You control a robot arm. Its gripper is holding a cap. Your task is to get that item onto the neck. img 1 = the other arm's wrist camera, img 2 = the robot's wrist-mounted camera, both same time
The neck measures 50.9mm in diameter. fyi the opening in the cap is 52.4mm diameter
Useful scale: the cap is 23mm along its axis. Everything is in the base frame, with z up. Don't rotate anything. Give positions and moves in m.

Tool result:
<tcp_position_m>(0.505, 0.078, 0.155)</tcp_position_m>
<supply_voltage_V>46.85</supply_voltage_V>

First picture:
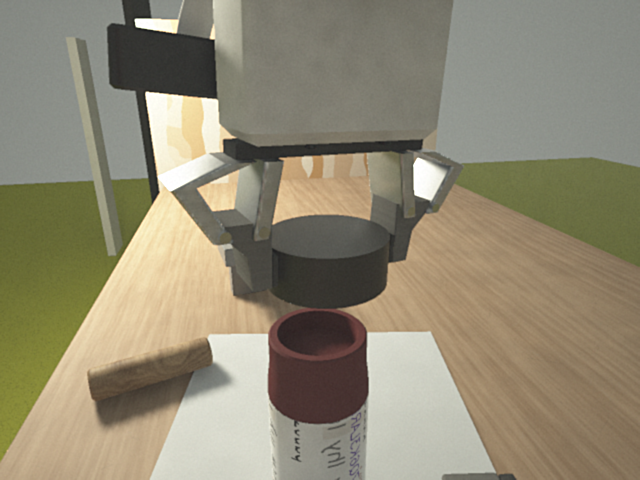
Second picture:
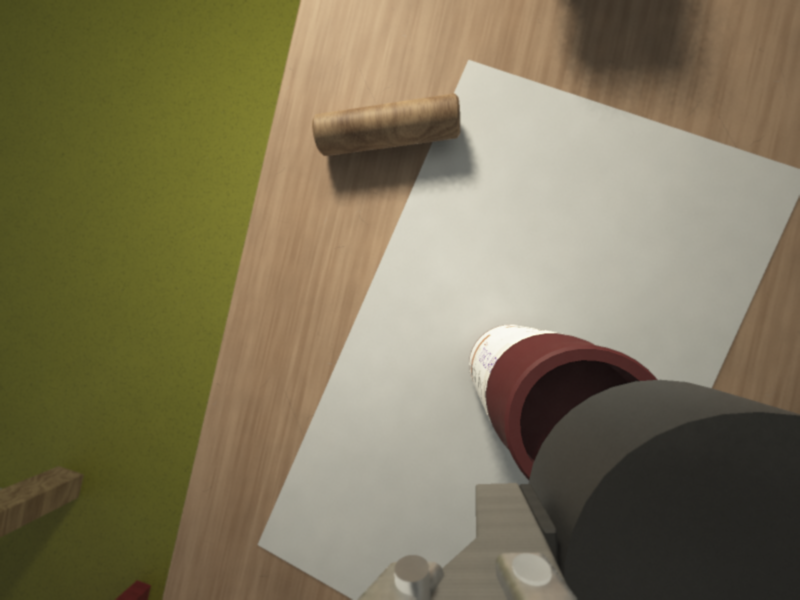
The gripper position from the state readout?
(0.505, 0.078, 0.155)
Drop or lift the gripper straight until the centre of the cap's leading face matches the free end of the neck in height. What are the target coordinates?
(0.505, 0.078, 0.123)
